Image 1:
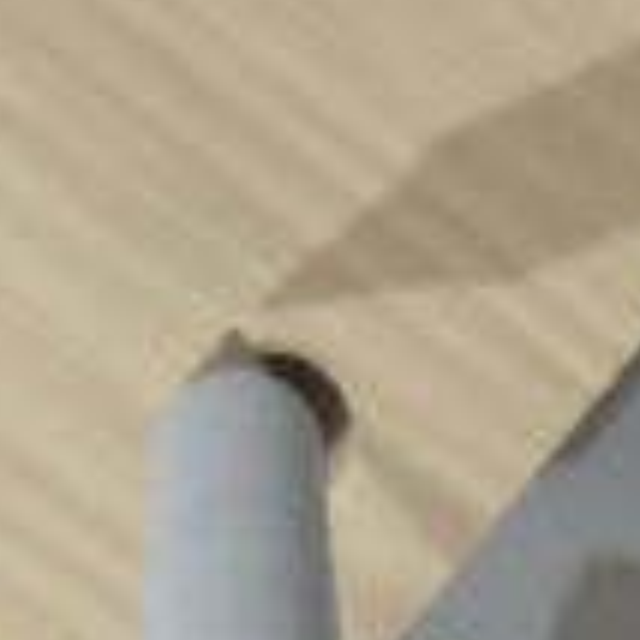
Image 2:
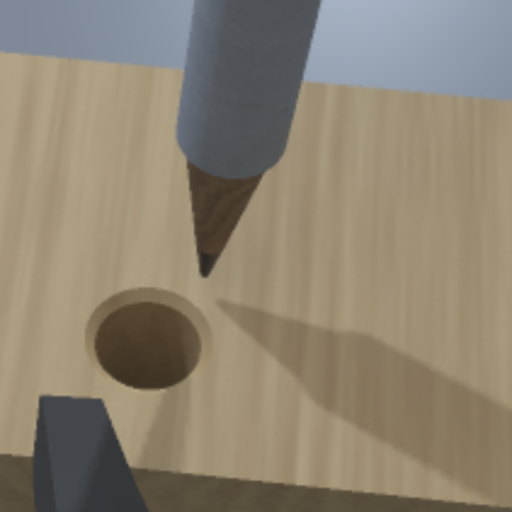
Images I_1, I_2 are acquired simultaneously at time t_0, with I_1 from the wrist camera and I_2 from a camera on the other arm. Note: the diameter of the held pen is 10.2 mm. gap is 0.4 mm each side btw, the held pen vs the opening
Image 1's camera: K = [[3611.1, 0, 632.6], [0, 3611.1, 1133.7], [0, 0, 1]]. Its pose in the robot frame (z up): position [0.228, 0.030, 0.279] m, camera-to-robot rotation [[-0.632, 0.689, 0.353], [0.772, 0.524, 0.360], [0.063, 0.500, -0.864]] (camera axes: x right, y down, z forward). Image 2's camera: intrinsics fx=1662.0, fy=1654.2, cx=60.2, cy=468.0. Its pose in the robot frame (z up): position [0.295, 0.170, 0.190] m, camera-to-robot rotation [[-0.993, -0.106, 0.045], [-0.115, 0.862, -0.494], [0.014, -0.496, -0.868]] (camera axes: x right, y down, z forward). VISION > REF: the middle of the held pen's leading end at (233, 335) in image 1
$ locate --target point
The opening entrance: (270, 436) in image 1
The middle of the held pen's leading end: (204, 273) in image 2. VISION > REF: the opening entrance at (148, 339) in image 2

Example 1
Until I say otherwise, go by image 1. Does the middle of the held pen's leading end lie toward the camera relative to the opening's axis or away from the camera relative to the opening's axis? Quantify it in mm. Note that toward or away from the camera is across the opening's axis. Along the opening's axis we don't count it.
toward, 7.6 mm
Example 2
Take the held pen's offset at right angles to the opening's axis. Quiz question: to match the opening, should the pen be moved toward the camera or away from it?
Away from it
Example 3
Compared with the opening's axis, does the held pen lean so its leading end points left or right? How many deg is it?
left, 2 degrees
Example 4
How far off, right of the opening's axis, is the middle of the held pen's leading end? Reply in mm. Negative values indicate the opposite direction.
-2.9
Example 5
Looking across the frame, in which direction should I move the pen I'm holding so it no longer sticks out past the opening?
To the right.
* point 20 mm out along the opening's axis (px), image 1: (262, 544)
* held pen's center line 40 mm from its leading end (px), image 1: (240, 564)
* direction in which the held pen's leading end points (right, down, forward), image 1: [-0.10, -0.50, 0.86]
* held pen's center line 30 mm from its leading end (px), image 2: (242, 78)
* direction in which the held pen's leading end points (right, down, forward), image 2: [-0.03, 0.46, 0.89]
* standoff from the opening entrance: 3.5 mm
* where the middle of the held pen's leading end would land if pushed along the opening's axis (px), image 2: (201, 293)
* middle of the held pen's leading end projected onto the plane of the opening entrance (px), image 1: (235, 318)
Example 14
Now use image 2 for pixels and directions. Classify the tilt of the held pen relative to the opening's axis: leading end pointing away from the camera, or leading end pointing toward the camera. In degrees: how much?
away, 2 degrees
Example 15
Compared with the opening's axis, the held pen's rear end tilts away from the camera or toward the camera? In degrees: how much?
toward, 2 degrees
